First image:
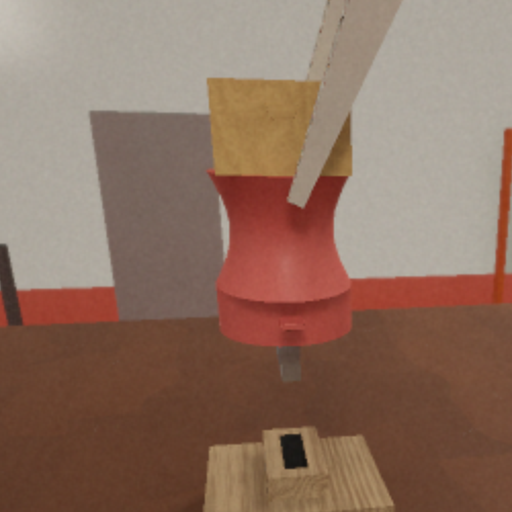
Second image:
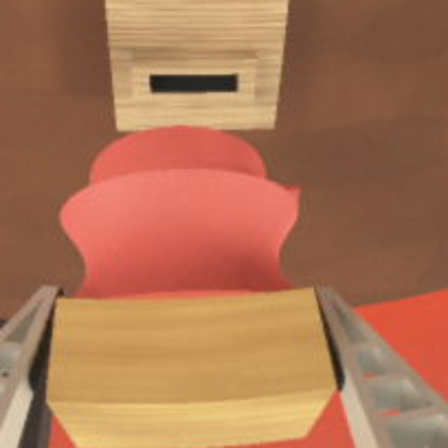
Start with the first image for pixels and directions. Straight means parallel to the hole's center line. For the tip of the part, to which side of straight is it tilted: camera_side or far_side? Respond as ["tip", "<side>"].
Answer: ["tip", "far_side"]

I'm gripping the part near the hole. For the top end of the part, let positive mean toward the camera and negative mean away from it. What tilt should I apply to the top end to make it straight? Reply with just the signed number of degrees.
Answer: -2

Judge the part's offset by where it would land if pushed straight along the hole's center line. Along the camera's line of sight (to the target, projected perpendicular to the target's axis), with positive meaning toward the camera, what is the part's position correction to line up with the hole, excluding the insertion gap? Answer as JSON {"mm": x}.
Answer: {"mm": 5.9}

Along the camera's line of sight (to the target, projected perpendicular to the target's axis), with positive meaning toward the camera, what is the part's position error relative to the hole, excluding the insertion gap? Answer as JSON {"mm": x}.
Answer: {"mm": -5.9}

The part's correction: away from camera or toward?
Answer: Toward the camera.
